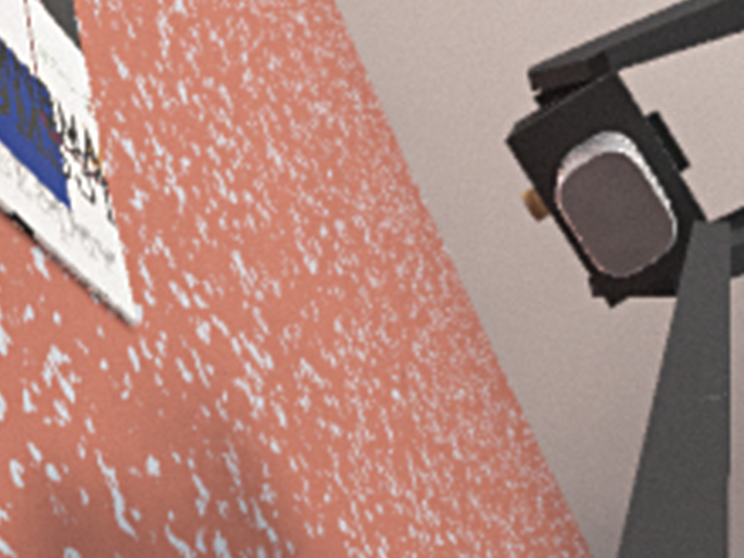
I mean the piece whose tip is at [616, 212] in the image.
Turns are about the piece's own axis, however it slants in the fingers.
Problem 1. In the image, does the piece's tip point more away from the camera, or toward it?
Toward

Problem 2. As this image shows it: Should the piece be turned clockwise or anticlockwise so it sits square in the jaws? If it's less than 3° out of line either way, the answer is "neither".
Clockwise
